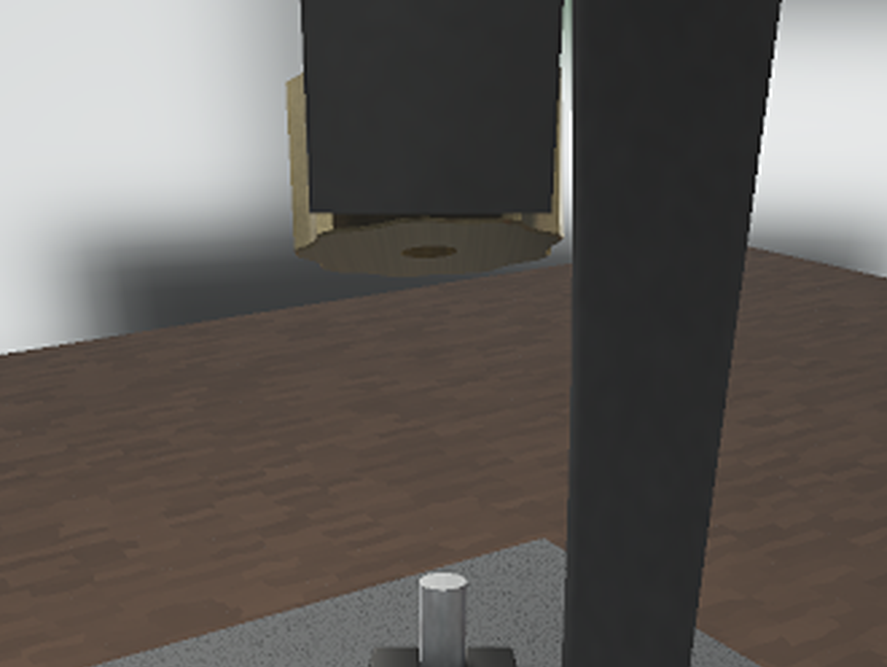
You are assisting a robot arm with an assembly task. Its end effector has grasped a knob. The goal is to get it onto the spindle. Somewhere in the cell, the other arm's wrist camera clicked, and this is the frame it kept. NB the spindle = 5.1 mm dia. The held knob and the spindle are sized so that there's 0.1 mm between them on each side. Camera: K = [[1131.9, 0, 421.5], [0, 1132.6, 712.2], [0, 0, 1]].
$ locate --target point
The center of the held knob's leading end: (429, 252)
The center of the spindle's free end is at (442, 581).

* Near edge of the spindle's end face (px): (442, 589)
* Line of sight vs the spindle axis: 69 degrees
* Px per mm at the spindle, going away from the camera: 3.3
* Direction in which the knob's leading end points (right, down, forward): [0.03, 0.98, 0.19]
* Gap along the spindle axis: 33 mm
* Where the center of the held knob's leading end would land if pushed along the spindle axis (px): (430, 581)

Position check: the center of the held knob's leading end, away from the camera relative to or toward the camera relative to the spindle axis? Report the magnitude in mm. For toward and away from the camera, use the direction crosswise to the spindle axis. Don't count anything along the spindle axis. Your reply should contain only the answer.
0 mm

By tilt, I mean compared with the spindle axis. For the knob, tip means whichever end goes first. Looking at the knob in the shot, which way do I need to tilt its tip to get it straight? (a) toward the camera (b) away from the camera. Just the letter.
b

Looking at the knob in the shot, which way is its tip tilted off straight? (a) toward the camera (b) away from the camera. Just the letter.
a

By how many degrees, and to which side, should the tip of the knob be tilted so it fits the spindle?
2° to the left

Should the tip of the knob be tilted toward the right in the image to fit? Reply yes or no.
no
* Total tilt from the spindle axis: 17 degrees
